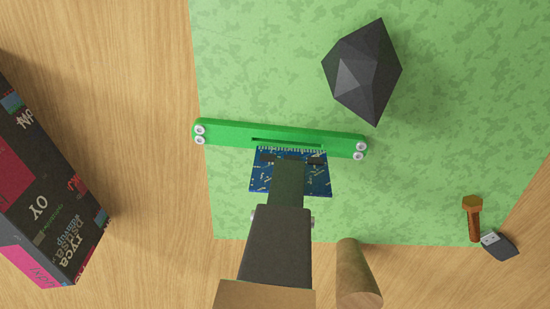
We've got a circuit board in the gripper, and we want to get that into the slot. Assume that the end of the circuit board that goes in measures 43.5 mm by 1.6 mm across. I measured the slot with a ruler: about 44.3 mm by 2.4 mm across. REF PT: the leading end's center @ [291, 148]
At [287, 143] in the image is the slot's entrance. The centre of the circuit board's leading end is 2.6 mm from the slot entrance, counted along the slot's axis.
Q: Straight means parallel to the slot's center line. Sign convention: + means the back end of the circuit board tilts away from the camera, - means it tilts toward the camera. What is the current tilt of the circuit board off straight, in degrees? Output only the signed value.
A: -4

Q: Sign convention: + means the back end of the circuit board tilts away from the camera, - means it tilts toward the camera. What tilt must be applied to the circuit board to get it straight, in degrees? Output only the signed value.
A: +4

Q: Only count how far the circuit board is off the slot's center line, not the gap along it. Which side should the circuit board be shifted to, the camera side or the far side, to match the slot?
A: The camera side, 2.6 mm.

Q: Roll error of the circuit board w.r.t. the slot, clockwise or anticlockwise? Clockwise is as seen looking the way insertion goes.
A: anticlockwise

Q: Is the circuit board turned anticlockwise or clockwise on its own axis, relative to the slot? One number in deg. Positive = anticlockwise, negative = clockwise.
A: 4

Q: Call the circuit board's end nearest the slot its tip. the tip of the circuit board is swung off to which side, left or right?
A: right

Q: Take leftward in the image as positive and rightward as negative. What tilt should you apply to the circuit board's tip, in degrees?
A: 2°
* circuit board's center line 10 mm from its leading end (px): [290, 157]
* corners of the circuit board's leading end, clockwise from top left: [257, 145], [325, 150], [325, 152], [257, 147]
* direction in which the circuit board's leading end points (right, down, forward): [0.05, -0.54, 0.84]
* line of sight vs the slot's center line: 35°
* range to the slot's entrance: 20.7 cm
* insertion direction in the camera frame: [0.01, -0.59, 0.81]
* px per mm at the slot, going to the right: 1.6
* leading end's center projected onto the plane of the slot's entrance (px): [291, 146]
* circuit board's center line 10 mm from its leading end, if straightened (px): [291, 158]
